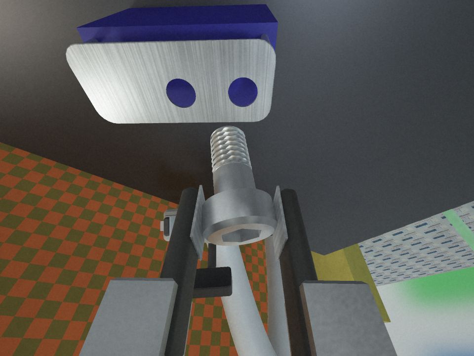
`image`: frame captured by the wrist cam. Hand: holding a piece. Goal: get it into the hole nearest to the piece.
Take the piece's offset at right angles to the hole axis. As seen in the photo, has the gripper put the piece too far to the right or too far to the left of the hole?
It has put it too far to the left.

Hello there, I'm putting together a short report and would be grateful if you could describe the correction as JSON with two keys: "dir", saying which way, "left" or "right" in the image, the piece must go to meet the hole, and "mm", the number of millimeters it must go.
{"dir": "right", "mm": 8.6}

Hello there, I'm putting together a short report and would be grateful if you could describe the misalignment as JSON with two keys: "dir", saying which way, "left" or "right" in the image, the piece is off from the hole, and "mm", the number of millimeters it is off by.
{"dir": "left", "mm": 8.6}

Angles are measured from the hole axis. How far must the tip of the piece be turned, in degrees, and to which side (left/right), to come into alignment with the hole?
8.6 degrees, right

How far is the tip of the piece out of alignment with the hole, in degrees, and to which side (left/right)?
8.6 degrees, left

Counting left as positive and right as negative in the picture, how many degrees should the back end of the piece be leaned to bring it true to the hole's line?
8.6°

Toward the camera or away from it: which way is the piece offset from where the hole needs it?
Away

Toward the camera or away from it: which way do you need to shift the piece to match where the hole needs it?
Toward

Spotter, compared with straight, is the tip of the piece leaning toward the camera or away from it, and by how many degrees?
Toward the camera, 8.6°
